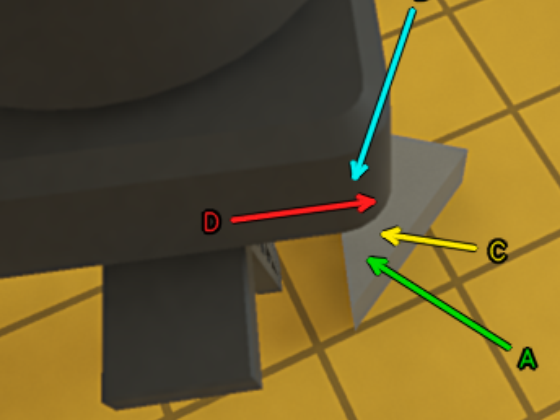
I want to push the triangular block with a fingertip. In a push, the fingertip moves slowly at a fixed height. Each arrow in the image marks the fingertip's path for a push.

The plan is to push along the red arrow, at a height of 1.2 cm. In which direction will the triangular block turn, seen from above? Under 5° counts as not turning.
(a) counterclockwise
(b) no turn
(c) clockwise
b

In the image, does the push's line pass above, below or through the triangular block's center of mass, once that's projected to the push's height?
Through it

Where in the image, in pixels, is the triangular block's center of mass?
(383, 205)

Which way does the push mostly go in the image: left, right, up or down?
right

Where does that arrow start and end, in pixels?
From (233, 219) to (372, 201)
